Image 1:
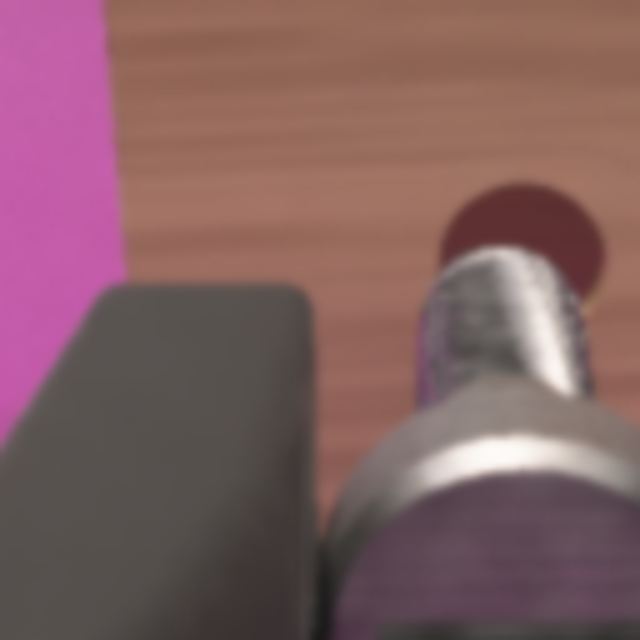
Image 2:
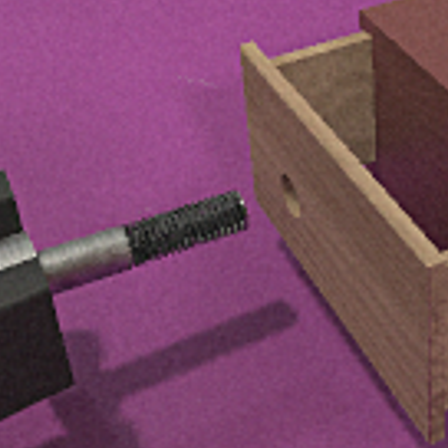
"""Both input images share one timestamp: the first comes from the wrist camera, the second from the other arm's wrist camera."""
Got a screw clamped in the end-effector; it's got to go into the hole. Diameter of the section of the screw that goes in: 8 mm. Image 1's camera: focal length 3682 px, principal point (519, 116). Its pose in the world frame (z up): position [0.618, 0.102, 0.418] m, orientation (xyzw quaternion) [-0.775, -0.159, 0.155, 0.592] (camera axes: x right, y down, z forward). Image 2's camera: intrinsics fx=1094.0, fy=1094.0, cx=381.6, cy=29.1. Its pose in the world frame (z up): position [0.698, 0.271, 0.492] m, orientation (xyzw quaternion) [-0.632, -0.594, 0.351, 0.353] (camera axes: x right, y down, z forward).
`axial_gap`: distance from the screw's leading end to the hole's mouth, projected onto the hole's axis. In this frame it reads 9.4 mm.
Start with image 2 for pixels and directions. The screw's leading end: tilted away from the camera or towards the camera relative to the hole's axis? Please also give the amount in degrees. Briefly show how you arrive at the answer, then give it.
If it were straight, the screw would be seen about 76° from end-on
It's seen about 73° from end-on
Its tail end leans 76 - 73 = 3° towards the camera, so its leading end points away from the camera
Answer: Away, 3°

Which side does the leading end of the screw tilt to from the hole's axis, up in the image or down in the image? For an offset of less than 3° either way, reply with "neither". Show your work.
Leading end at (240, 209)
30 mm back along its center line: (75, 263)
If it were straight, that would be at (76, 267)
The difference has a component of 4.1 px up in the image
At about 5.97 px/mm, that's 4.1 / 5.97 = 0.7 mm
Its tail end leans asin(0.7 / 30) = 1° that way, so its leading end points down in the image
Answer: neither
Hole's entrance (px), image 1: (522, 264)
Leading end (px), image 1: (500, 327)
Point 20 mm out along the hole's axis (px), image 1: (526, 394)
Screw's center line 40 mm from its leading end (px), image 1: (520, 613)
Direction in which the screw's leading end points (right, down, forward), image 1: [-0.02, -0.21, 0.98]
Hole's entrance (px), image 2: (290, 195)
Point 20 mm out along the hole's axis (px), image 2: (186, 232)
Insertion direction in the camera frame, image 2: [0.88, -0.26, 0.40]
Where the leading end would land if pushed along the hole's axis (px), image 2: (287, 193)
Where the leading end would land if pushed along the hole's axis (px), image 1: (500, 269)
